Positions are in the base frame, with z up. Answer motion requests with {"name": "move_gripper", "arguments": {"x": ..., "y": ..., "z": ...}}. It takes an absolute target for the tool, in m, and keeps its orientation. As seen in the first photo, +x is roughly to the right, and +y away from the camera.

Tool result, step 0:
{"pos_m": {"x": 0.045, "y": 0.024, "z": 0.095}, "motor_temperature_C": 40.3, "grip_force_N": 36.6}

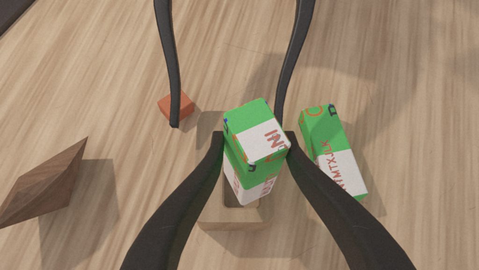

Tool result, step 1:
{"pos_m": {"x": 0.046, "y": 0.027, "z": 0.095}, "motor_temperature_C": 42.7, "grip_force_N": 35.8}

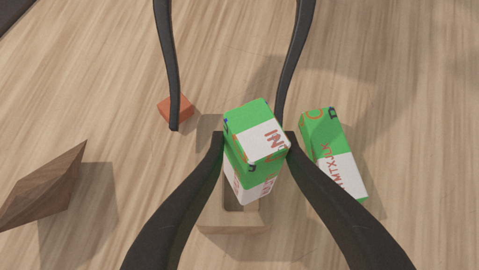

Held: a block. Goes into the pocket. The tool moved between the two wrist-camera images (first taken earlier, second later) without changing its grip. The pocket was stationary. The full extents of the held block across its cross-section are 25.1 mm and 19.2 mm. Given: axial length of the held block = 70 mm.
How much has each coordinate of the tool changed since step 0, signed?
{"x": 0.001, "y": 0.003, "z": 0.000}
